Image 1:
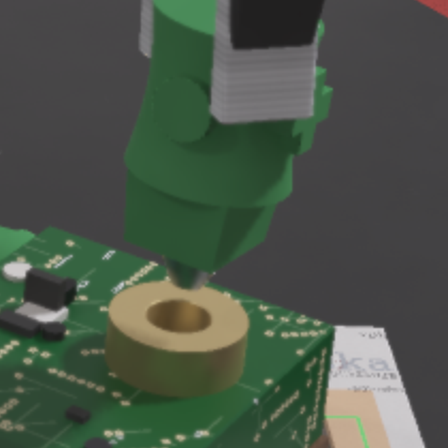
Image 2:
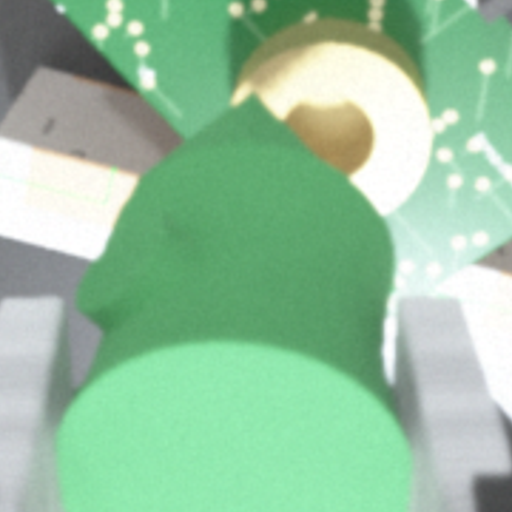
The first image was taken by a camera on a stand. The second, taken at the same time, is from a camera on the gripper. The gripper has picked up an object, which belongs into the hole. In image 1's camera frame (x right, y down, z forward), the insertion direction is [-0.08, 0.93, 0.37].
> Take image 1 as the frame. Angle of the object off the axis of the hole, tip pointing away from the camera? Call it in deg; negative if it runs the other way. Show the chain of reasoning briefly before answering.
Tip at x=186, y=282
20 mm back along its center line: x=206, y=178
If it were straight, that would be at x=197, y=181
The difference has a component of 3.8 px away from the camera
At about 2.55 px/mm, that's 3.8 / 2.55 = 1.5 mm
Its back end leans asin(1.5 / 20) = 4° that way, so its tip points towards the camera
Answer: -4
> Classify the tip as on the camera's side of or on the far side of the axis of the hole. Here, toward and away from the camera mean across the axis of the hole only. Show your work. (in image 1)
Image 1: tip at x=186, y=282, hole at x=178, y=315
Image 2: tip at x=260, y=158, hole at x=326, y=139
Let g be the gap along the axis, d the offset away from image 1's camera, and s the offset to the right in image 1
s ≈ 0.8 mm
In image 1 it looks 5.8 mm out along the axis: 0.87 g + 0.49 d = 5.8
In image 2 it looks -7.6 mm across the axis (right is positive): 0.94 d - 0.35 s = -7.6
Solving: g = 11.1 mm, d = -7.8 mm
Answer: Camera's side
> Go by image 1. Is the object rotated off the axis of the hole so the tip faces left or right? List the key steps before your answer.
Tip at x=186, y=282
20 mm back along its center line: x=206, y=178
If it were straight, that would be at x=197, y=181
The difference has a component of 8.8 px right
At about 5.76 px/mm, that's 8.8 / 5.76 = 1.5 mm
Its back end leans asin(1.5 / 20) = 4° that way, so its tip points left
Answer: Left
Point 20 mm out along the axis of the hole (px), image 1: x=189, y=216
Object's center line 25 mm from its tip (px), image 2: x=248, y=288
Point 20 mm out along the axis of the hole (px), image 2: x=320, y=215
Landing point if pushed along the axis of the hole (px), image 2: x=267, y=119
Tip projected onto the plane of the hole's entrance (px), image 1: x=180, y=337
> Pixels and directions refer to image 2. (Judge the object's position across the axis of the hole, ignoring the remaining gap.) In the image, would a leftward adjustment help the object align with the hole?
No
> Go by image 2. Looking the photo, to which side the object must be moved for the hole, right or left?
Right
